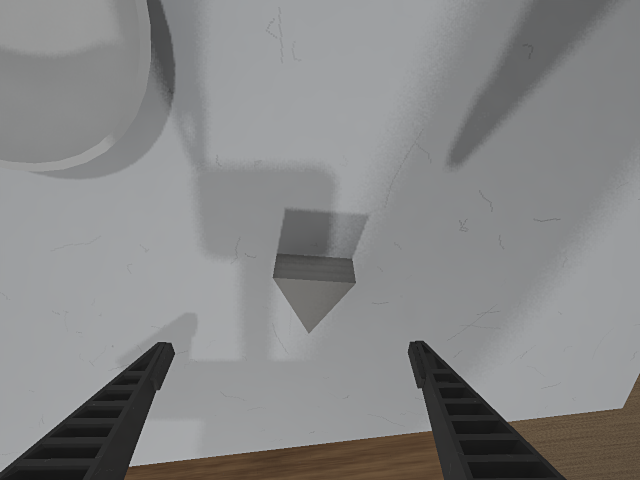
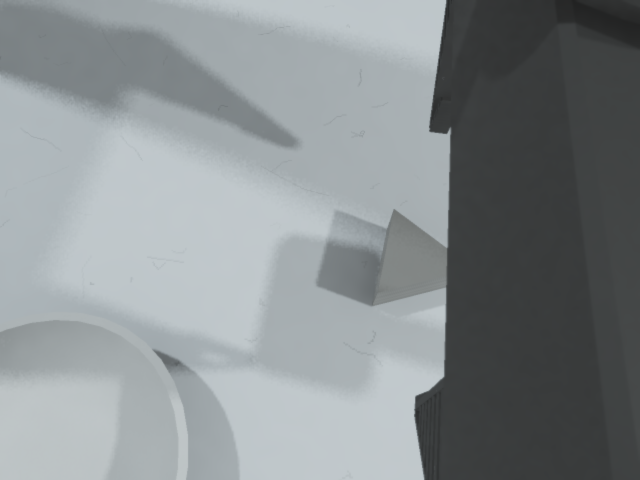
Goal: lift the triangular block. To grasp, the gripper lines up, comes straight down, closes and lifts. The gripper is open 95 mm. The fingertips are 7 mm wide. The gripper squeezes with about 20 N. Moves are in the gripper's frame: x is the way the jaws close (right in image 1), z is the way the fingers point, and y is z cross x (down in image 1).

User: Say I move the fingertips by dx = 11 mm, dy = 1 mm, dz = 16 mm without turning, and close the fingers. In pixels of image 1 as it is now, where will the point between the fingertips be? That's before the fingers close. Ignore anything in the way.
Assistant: (319, 318)

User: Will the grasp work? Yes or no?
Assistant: No
